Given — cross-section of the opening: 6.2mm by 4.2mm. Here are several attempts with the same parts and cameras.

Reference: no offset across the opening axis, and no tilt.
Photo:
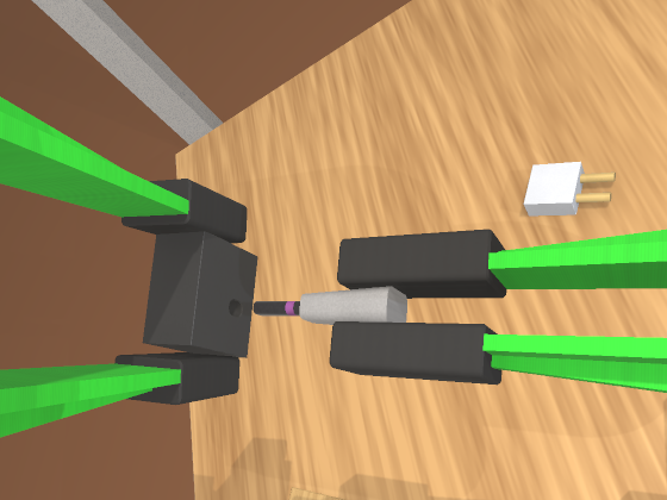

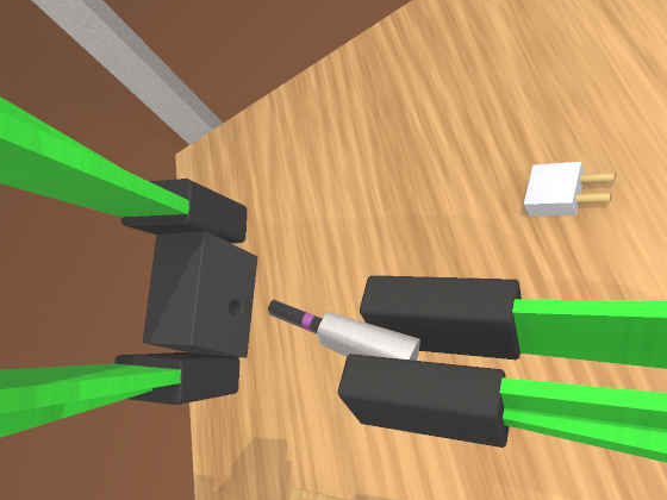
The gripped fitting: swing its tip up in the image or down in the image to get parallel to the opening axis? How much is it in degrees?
20° down

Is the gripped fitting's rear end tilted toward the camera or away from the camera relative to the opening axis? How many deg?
9° away

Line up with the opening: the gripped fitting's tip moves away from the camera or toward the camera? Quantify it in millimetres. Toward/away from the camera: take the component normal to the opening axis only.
1.1 mm away

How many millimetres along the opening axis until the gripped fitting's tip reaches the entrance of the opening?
11.9 mm

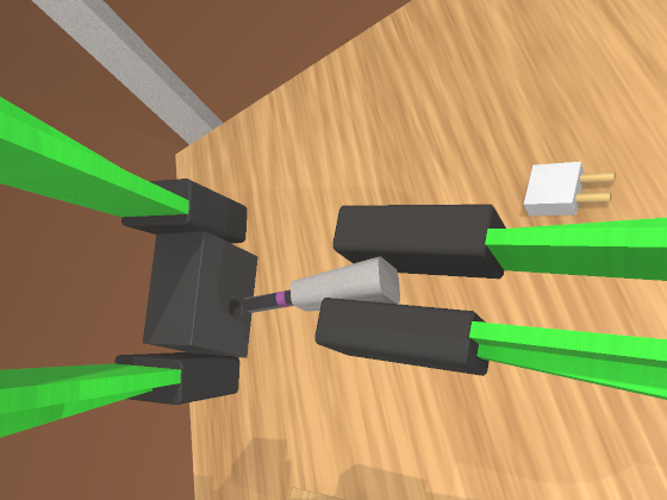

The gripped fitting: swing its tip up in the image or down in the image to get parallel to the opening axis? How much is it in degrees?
9° up

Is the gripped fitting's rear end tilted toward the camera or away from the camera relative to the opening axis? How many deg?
2° away

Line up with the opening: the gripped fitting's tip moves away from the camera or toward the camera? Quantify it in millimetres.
4.3 mm away

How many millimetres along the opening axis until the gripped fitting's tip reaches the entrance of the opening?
6.8 mm

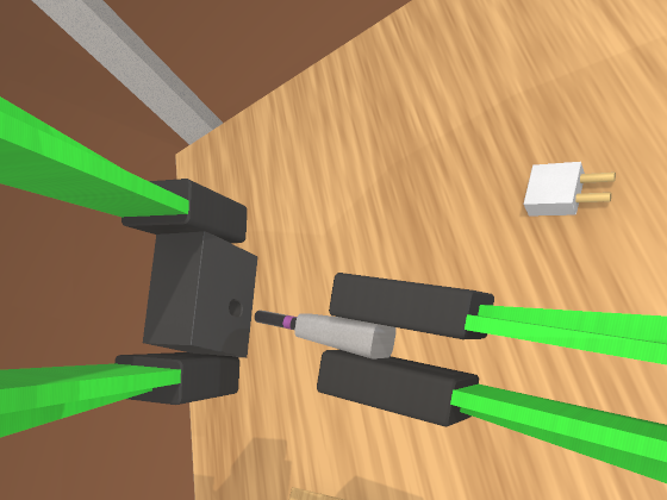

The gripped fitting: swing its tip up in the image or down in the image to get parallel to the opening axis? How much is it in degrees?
9° down

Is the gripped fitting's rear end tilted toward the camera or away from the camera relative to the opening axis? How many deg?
3° toward

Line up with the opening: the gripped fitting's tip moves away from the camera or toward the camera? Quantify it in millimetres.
9.3 mm toward

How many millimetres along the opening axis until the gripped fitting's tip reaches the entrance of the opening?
1.7 mm

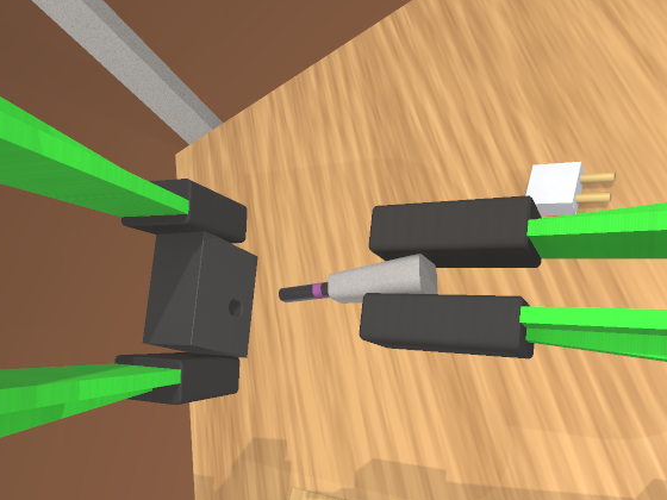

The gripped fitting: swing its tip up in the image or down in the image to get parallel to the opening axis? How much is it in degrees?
6° up

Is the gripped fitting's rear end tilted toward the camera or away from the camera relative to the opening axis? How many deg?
1° away

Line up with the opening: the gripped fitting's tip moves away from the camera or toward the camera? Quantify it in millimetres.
2.3 mm toward

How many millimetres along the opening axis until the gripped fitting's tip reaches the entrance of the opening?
13.4 mm

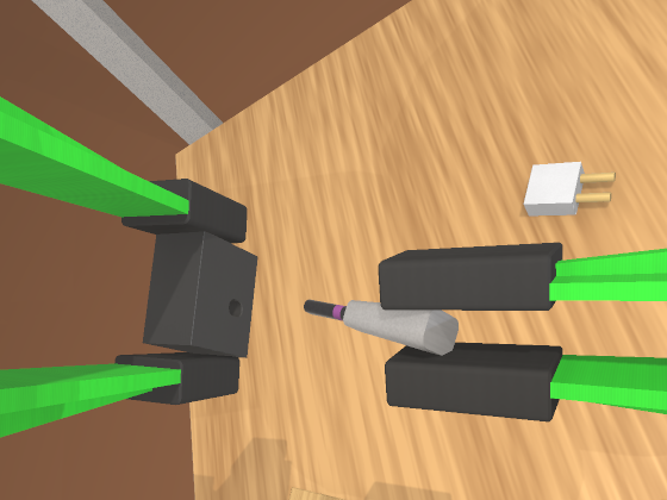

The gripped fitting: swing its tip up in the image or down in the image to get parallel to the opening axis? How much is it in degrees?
9° down

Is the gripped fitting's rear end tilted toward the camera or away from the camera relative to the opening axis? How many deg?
14° toward

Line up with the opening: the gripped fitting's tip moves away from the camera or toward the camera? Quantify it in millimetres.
6.2 mm toward

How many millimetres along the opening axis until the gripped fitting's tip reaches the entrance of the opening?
19.1 mm

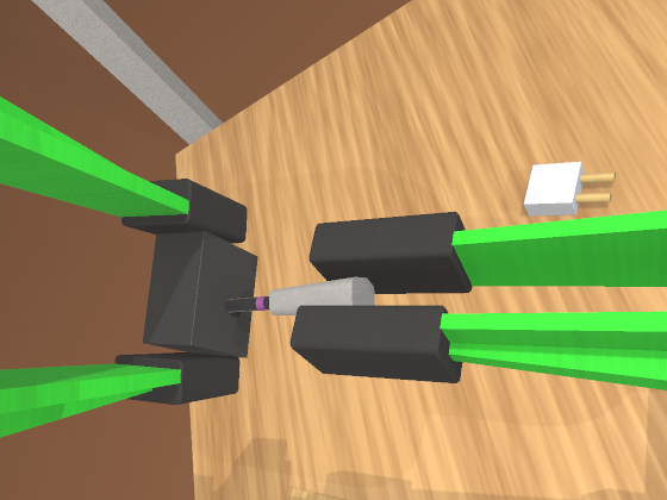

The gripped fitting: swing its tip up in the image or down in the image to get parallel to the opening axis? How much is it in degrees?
3° up

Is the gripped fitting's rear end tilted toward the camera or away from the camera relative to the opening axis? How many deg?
0°

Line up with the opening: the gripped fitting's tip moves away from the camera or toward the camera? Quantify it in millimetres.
3.0 mm away

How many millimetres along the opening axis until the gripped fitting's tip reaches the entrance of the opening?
0.3 mm

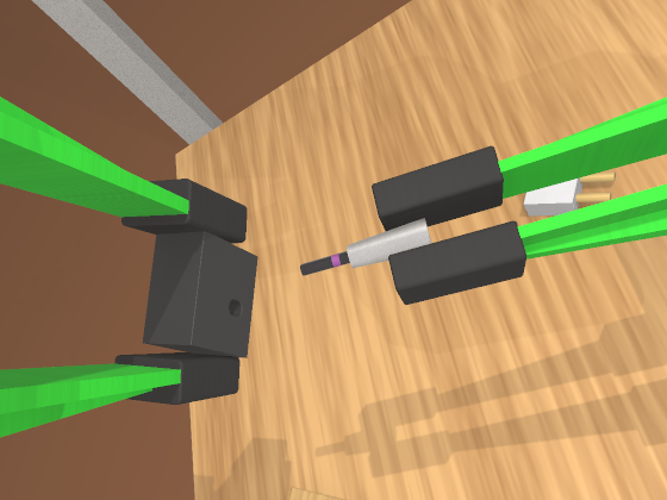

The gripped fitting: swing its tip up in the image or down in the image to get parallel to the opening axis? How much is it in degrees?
14° up

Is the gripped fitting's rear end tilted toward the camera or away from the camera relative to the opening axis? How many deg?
15° away

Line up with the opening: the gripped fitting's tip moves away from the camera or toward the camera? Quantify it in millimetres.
28.1 mm toward

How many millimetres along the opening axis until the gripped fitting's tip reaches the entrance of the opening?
5.4 mm
